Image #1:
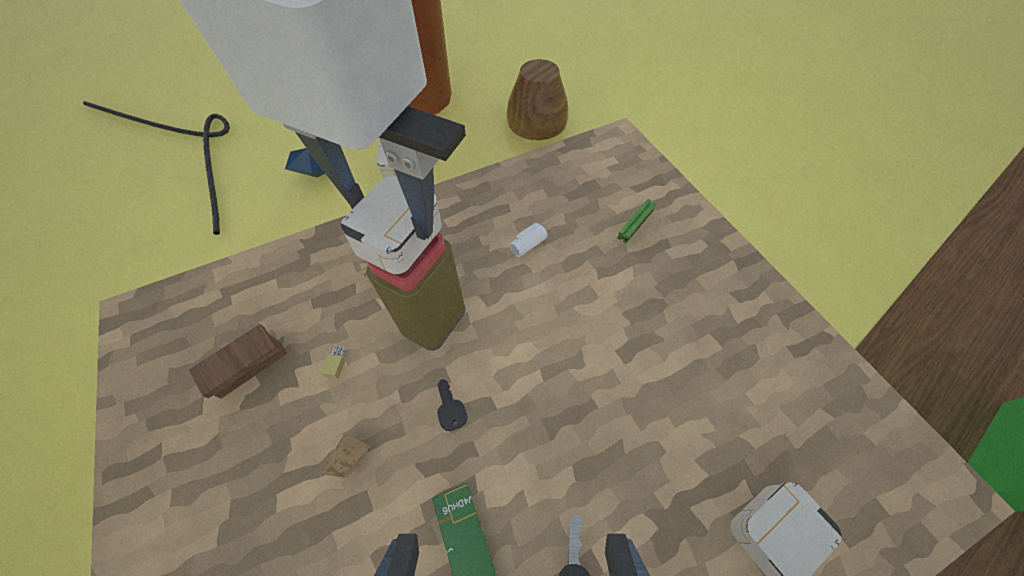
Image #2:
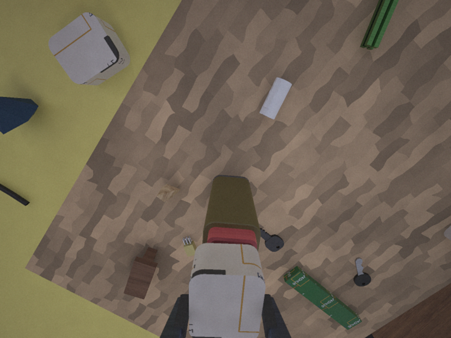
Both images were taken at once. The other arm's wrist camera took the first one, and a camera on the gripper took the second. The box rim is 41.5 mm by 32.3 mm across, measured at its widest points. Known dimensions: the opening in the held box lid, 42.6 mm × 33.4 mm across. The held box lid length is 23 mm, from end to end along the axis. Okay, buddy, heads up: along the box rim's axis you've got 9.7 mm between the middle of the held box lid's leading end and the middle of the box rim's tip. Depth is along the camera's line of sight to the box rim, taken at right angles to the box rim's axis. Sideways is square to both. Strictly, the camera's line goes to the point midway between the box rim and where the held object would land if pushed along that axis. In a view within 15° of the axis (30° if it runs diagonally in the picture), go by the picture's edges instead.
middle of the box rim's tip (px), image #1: [405, 248]
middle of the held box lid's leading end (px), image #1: [398, 236]
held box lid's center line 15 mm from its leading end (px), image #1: [393, 220]
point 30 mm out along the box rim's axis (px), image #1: [393, 217]
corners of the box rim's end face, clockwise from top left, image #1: [405, 216], [445, 236], [405, 284], [363, 262]
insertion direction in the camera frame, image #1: [0.01, 0.51, 0.86]
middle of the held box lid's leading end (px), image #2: [225, 274]
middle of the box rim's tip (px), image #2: [229, 264]
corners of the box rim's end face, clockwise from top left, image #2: [207, 236], [258, 240], [250, 289], [204, 285]
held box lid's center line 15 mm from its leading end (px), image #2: [225, 296]
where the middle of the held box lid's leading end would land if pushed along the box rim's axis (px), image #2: [225, 263]
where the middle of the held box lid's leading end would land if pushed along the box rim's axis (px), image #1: [402, 246]
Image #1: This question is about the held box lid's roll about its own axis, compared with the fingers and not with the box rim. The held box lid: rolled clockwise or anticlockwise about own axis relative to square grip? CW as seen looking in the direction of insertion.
clockwise
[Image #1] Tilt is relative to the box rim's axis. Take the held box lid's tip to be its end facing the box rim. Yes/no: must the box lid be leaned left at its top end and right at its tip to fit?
yes
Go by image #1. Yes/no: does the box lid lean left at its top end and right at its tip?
no
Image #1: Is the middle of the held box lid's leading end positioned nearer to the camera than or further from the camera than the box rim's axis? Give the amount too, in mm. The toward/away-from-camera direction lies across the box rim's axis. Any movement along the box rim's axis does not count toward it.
3 mm further
